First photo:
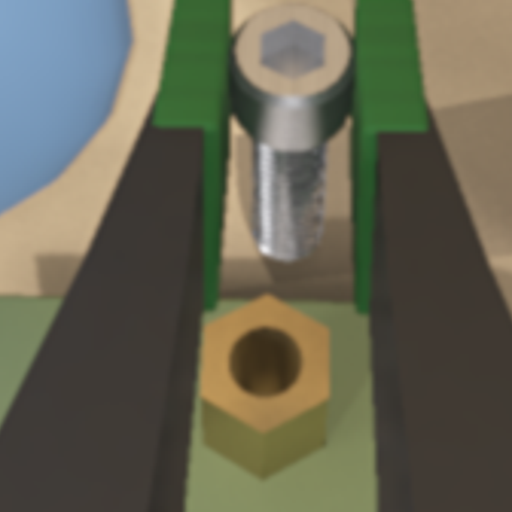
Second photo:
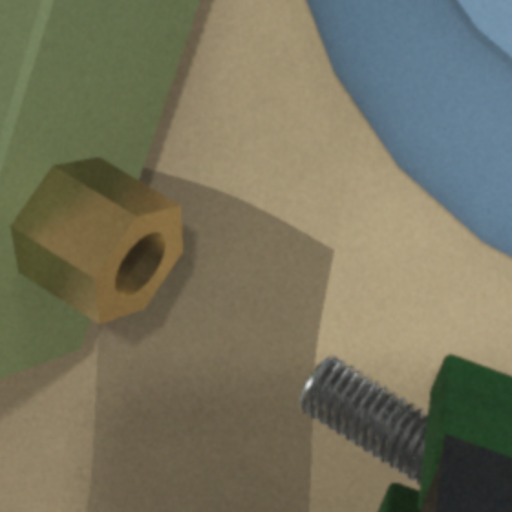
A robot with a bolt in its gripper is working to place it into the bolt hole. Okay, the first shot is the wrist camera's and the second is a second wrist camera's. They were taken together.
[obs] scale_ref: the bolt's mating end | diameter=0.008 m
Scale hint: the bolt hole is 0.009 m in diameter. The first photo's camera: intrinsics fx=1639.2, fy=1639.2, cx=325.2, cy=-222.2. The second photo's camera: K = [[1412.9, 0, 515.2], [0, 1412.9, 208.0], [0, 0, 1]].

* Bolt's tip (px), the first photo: (287, 229)
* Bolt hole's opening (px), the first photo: (265, 361)
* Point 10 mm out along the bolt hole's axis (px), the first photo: (266, 321)
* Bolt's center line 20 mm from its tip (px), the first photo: (290, 126)
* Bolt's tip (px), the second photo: (317, 382)
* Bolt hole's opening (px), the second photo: (140, 264)
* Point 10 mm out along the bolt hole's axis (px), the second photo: (203, 303)
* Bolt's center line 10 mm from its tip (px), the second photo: (384, 424)
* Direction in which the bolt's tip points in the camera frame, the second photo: [-0.84, -0.47, 0.27]
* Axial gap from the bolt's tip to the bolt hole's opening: 26.7 mm
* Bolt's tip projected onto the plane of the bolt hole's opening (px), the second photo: (146, 276)
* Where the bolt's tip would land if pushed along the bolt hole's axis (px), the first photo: (284, 344)
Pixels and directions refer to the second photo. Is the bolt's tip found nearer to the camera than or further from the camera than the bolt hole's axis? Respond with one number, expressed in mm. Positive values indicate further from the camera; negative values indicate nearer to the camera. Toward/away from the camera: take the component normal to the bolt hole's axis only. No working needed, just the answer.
3.0
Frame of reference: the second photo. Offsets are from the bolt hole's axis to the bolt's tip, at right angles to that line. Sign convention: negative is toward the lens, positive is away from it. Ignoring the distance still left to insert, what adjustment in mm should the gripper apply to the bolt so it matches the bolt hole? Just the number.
-3.0
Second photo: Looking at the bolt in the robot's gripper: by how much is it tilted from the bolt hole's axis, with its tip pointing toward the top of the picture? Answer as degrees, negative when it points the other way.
0
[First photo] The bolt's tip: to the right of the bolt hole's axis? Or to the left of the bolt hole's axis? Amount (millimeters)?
Right, 2.2 mm
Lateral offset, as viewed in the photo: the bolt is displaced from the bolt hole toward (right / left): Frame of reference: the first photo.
Right
